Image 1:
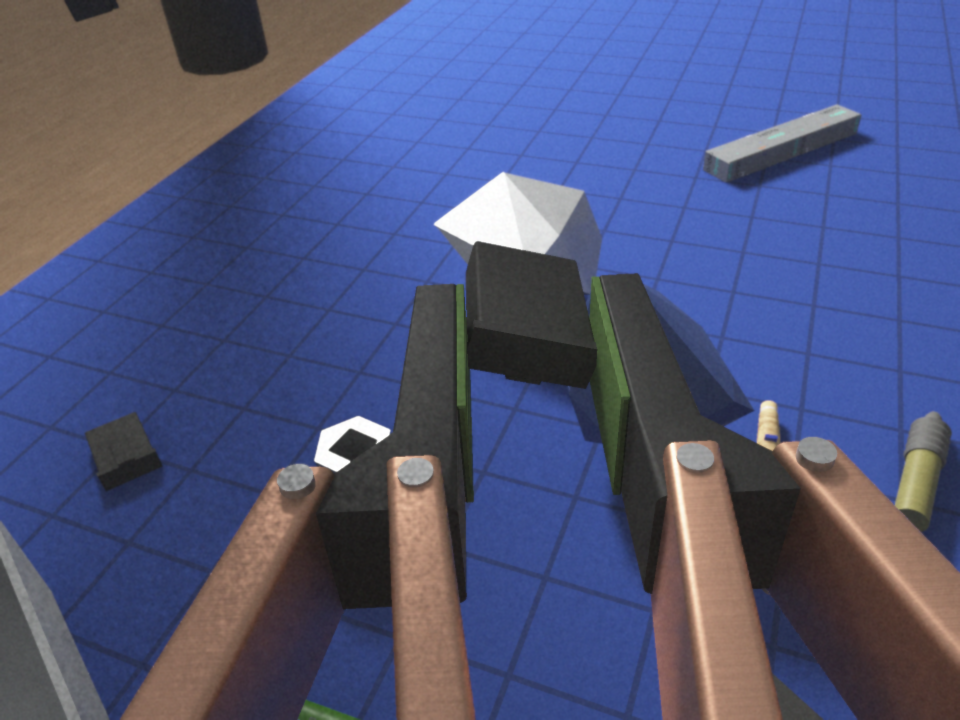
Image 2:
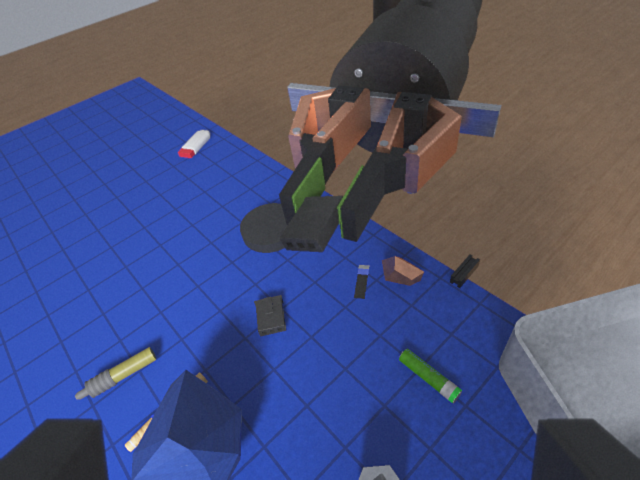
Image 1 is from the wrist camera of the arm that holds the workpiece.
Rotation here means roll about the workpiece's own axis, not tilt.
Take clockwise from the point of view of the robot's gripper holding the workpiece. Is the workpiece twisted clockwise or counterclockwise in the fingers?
Clockwise

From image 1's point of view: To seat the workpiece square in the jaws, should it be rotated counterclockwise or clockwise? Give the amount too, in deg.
Counterclockwise, 16.9°

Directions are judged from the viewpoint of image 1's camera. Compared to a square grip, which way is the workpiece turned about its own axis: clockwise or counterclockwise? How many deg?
Clockwise, 16.9°

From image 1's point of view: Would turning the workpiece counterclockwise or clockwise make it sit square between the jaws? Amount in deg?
Counterclockwise, 16.9°

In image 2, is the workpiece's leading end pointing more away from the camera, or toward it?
Toward
